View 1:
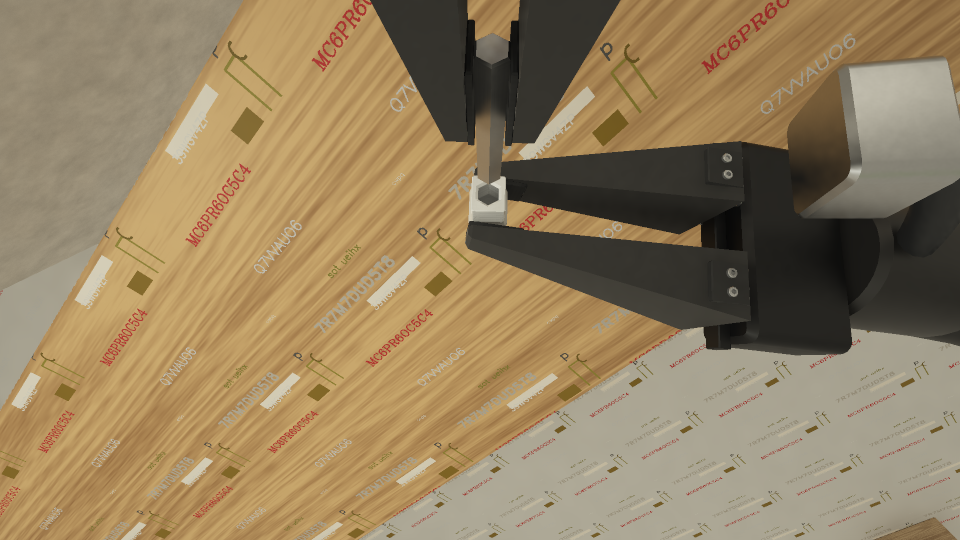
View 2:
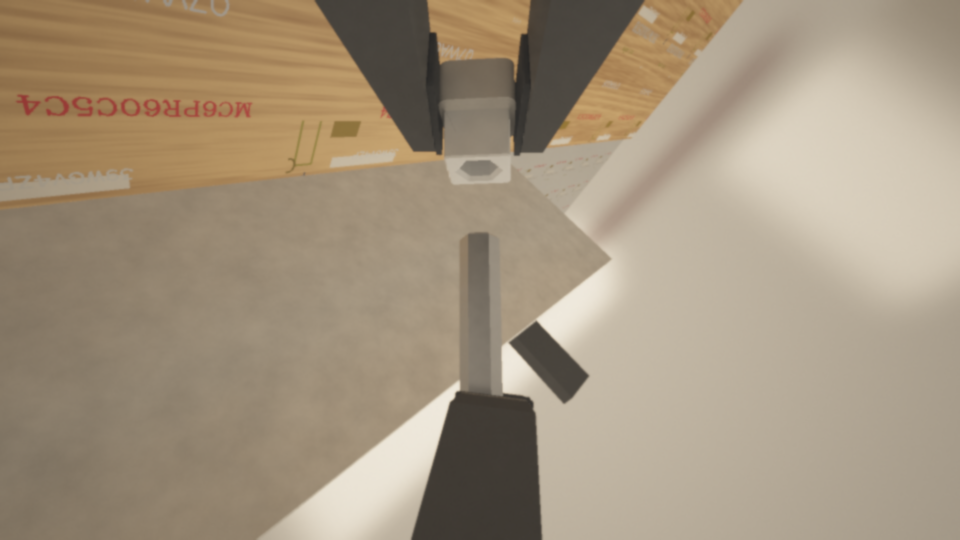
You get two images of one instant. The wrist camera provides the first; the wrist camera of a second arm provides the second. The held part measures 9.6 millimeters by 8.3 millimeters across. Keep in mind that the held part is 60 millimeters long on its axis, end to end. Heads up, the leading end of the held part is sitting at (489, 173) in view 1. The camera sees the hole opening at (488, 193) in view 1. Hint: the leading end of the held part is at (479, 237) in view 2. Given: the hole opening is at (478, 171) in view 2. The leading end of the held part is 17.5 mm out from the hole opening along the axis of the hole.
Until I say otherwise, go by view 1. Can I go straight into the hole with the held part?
Yes. It's lined up and straight, so slide it straight in.

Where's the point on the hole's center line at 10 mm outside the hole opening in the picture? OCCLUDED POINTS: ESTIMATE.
(488, 182)

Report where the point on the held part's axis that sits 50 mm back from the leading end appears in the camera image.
(491, 78)

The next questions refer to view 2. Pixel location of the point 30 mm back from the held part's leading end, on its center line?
(480, 364)

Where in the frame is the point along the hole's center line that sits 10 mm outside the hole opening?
(479, 208)

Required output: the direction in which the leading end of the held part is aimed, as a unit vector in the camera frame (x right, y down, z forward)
[-0.01, -0.97, 0.23]

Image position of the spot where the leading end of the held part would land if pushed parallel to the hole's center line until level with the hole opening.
(479, 171)

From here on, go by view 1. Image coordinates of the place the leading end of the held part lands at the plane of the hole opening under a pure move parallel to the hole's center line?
(488, 193)
